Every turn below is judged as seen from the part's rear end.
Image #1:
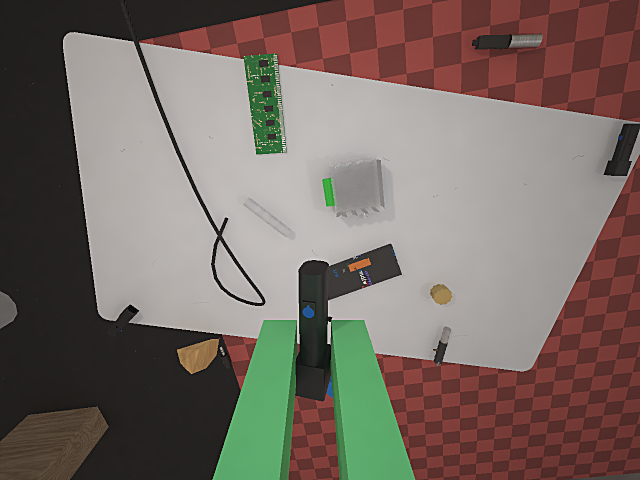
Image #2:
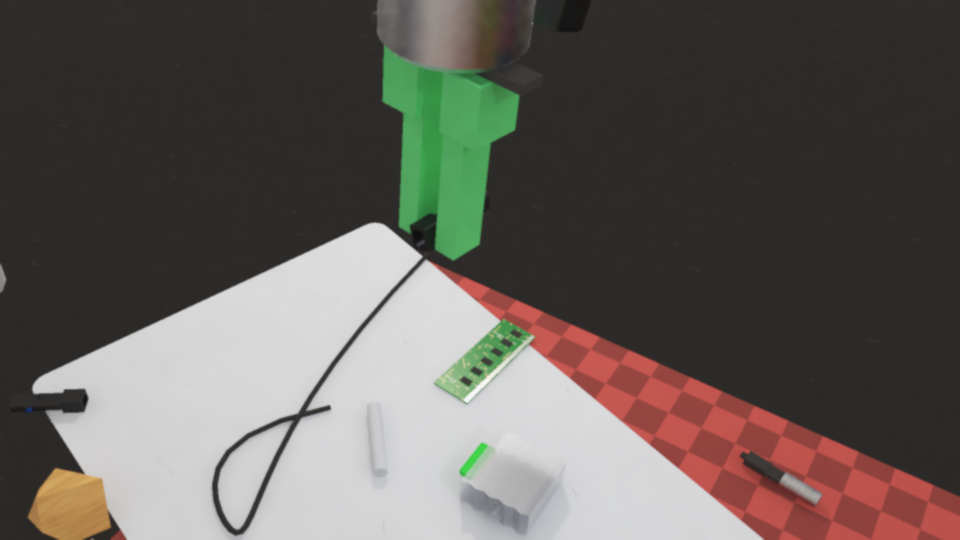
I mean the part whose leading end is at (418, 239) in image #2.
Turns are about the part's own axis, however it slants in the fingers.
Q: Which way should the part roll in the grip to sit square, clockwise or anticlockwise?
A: anticlockwise
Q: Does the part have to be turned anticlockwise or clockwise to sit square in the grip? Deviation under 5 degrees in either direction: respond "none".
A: anticlockwise
